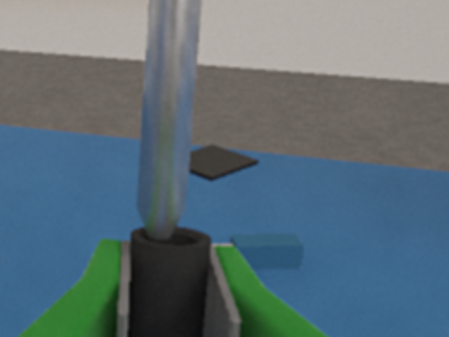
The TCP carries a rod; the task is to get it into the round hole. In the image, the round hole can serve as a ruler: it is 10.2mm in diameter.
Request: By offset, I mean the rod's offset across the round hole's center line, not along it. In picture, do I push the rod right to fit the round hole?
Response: Yes
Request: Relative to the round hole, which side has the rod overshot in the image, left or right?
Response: Left
